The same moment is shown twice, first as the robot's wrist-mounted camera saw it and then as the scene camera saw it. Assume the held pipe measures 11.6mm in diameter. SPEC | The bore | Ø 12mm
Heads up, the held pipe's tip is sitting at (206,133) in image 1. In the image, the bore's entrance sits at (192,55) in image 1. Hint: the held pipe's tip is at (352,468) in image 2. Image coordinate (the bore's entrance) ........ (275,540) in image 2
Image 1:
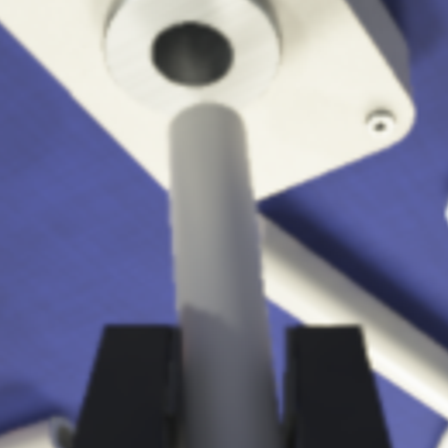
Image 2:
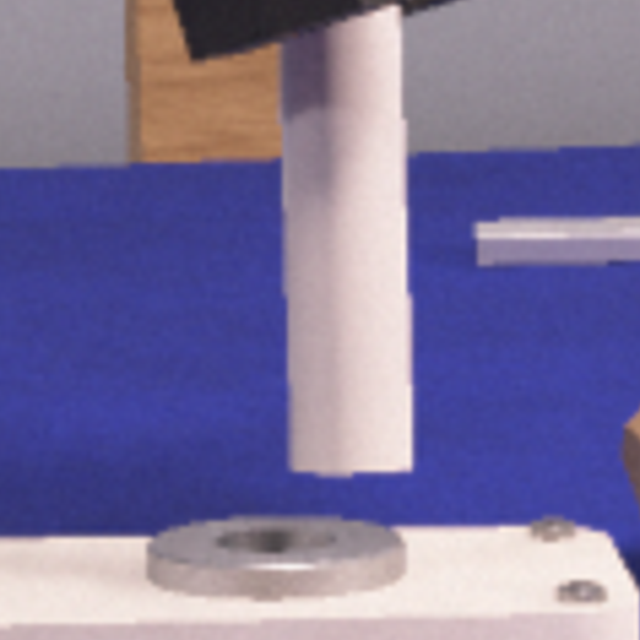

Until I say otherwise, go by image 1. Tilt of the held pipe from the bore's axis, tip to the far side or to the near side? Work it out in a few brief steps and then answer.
Tip at (206,133)
50 mm back along its center line: (232,426)
If it were straight, that would be at (198,439)
The difference has a component of 12.2 px to the near side
At about 4.15 px/mm, that's 12.2 / 4.15 = 2.9 mm
Its tail end leans asin(2.9 / 50) = 3° that way, so its tip points to the far side
Final answer: Far side

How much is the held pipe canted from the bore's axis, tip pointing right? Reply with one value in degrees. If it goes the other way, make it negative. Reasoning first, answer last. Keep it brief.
Tip at (206,133)
50 mm back along its center line: (232,426)
If it were straight, that would be at (198,439)
The difference has a component of 33.5 px right
At about 8.31 px/mm, that's 33.5 / 8.31 = 4.0 mm
Its tail end leans asin(4.0 / 50) = 5° that way, so its tip points left
Final answer: -5

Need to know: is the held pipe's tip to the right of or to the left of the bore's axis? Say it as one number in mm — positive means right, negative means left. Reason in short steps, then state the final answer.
Tip at (206,133), bore at (192,55)
Gap along the axis ≈ 7.3 mm
Pushed straight in, it lands at (207,96)
Its miss has a component of 17.1 px right
Scale that way ≈ 7.03 px/mm
Offset = 17.1 / 7.03 = 2.4 mm
Final answer: 2.4

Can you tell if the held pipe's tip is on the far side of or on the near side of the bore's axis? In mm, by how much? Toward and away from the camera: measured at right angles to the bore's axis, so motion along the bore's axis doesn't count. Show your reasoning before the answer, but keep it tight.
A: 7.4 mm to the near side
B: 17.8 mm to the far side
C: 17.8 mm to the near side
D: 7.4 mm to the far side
Image 1: tip at (206,133), bore at (192,55)
Image 2: tip at (352,468), bore at (275,540)
Let g be the gap along the axis, d the offset away from image 1's camera, and s the offset to the right in image 1
s ≈ 2.4 mm
In image 1 it looks 10.4 mm out along the axis: 0.67 g + 0.74 d - 0.01 s = 10.4
In image 2 it looks 6.8 mm out along the axis: 0.98 g - 0.11 d + 0.16 s = 6.8
Solving: g = 7.4 mm, d = 7.4 mm
Final answer: D
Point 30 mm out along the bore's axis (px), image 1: (185,222)
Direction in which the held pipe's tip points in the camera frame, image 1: [-0.08, -0.84, 0.53]
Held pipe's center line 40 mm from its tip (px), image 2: (339,53)
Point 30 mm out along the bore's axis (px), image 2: (266,234)
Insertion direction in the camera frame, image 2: [0.04, 0.99, 0.13]
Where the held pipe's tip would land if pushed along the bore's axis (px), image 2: (354,542)
